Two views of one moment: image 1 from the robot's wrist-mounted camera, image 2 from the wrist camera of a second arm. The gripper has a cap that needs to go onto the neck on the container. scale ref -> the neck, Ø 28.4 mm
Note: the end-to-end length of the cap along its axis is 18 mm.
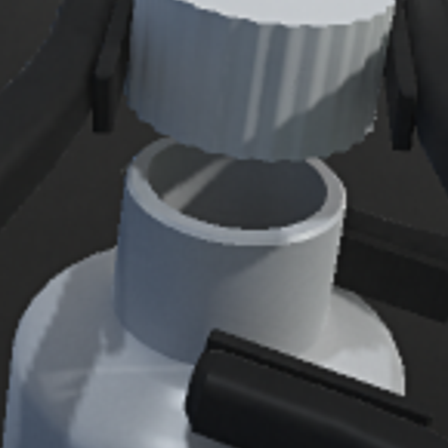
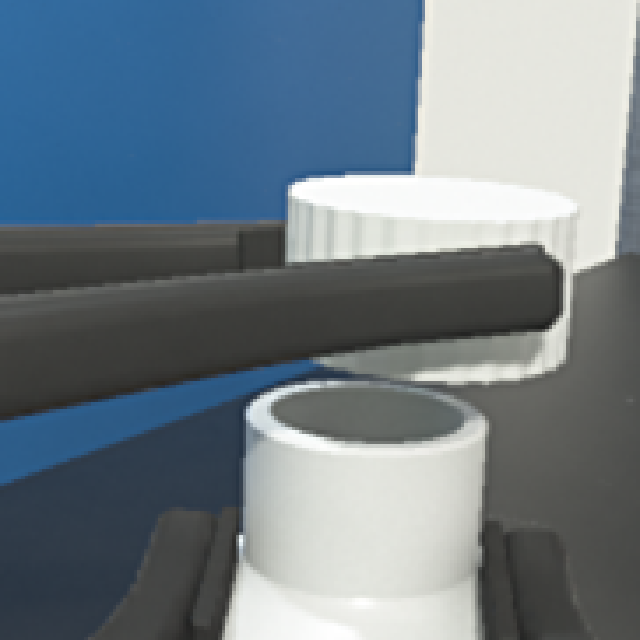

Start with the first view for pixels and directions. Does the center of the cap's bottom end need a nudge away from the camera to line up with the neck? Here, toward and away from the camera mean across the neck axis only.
No

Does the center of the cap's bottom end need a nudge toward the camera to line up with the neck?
Yes
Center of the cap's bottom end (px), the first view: (249, 98)
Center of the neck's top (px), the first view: (237, 180)
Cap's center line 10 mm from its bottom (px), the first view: (260, 28)
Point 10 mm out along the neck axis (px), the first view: (248, 109)
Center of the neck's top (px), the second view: (367, 413)
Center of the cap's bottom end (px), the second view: (423, 344)
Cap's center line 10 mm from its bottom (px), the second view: (429, 261)
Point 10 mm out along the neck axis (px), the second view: (372, 331)
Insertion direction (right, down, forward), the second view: [-0.05, 0.97, 0.23]
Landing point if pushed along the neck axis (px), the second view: (419, 412)
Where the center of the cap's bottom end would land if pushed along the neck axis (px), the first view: (241, 156)

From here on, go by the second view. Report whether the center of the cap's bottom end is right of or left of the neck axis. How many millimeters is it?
6 mm right
